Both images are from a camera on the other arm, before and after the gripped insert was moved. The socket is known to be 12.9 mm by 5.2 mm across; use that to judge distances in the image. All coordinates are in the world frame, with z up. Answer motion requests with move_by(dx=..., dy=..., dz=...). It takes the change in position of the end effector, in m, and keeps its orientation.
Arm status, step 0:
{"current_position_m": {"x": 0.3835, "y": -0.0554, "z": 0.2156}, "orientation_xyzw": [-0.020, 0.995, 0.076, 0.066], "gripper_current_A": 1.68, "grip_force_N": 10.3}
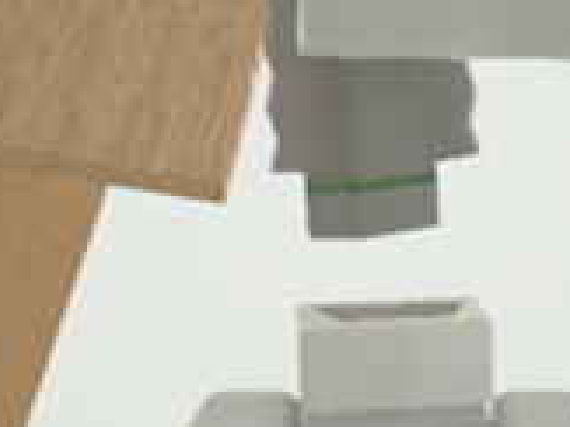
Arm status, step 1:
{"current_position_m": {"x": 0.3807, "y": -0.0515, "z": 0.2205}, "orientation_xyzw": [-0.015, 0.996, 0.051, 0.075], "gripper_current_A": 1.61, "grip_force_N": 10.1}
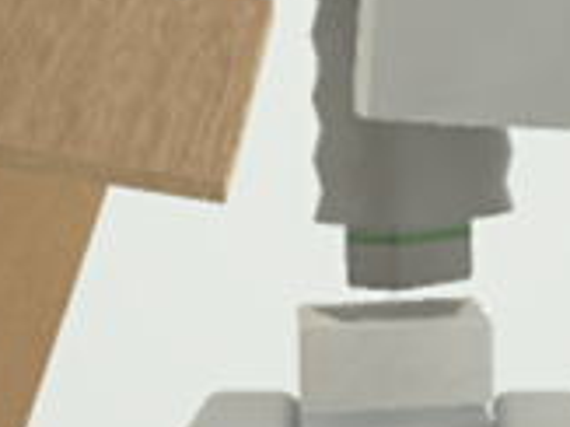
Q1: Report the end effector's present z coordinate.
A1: 0.2205
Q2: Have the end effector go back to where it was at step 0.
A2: move_by(dx=0.0028, dy=-0.0039, dz=-0.0049)
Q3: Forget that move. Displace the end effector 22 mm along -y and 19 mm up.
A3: move_by(dx=0.0000, dy=-0.0220, dz=0.0190)
